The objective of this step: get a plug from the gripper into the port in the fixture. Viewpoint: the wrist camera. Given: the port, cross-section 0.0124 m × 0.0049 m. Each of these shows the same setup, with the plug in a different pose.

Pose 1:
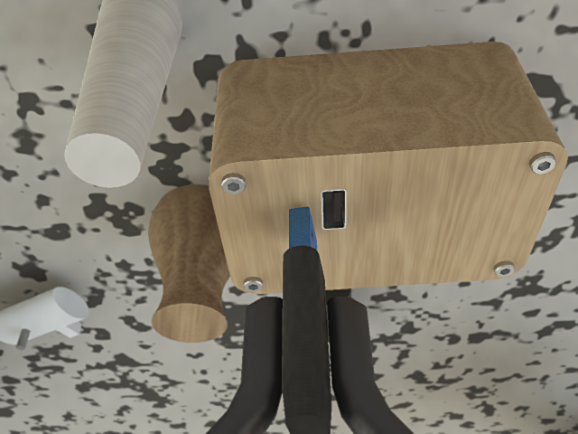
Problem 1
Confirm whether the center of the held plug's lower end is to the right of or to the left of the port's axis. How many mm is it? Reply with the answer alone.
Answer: left, 7 mm
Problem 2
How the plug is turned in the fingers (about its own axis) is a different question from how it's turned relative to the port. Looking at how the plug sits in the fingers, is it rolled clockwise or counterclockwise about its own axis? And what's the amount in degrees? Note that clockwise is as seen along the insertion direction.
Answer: counterclockwise, 11°
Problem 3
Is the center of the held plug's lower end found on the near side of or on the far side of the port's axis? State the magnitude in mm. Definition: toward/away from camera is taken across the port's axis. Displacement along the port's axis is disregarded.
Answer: far side, 3 mm

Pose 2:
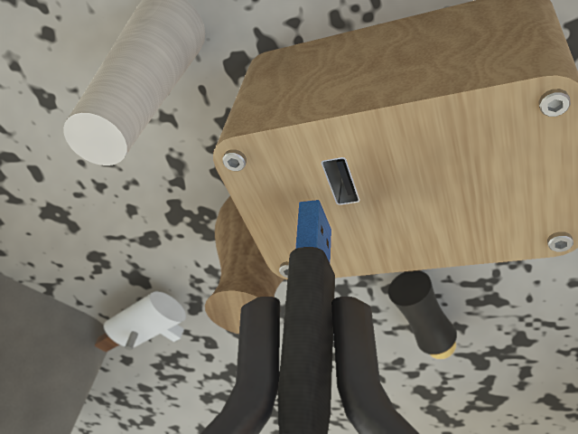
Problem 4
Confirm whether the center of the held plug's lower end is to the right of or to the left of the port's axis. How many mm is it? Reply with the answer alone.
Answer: left, 4 mm
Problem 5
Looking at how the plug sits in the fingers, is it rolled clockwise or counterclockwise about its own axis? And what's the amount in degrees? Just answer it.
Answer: counterclockwise, 16°
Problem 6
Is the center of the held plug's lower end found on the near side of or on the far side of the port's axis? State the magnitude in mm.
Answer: far side, 6 mm
